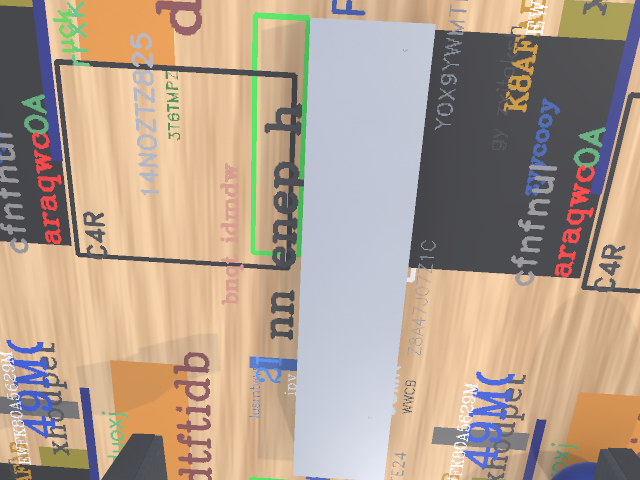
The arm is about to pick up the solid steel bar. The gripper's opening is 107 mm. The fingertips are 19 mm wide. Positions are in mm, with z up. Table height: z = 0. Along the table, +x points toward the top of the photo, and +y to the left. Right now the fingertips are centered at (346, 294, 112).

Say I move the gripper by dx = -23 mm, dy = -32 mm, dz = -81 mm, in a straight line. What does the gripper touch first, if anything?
Nothing
